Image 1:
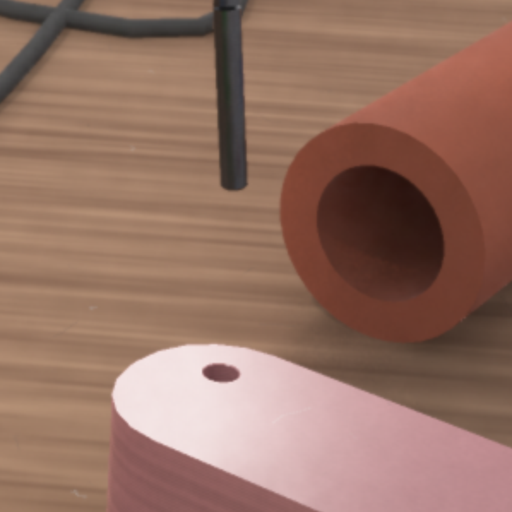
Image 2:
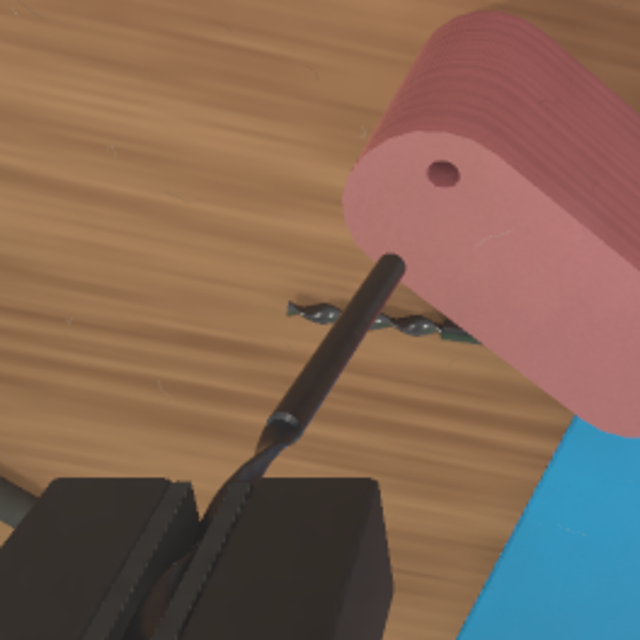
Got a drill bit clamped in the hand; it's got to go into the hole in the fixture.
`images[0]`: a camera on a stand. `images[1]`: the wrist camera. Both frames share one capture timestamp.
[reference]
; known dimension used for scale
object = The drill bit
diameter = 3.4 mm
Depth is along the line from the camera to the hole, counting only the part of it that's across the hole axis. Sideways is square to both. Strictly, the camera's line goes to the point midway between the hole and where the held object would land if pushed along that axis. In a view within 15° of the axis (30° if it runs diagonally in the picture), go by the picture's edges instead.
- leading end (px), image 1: (234, 187)
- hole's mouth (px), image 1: (221, 372)
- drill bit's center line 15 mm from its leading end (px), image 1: (229, 68)
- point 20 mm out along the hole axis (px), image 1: (231, 226)
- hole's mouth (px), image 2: (442, 175)
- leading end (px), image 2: (392, 264)
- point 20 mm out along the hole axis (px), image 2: (391, 294)
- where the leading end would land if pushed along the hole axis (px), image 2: (450, 136)
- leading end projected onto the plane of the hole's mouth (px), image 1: (222, 346)

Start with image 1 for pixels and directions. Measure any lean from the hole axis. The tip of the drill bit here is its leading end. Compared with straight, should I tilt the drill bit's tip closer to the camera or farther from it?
Farther from the camera.

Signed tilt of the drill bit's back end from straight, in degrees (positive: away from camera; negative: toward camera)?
+7°

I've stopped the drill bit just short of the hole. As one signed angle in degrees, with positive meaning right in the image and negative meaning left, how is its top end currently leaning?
-6°

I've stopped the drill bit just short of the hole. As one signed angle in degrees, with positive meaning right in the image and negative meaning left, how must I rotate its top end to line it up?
6°

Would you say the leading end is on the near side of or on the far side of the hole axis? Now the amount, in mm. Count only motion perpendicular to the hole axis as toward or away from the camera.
6.5 mm to the far side

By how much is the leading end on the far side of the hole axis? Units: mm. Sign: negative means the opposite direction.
6.5

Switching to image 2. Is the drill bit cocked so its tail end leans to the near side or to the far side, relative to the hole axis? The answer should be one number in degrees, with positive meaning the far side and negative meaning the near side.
-6

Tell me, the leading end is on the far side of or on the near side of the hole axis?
near side

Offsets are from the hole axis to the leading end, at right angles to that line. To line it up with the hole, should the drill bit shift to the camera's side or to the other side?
the other side
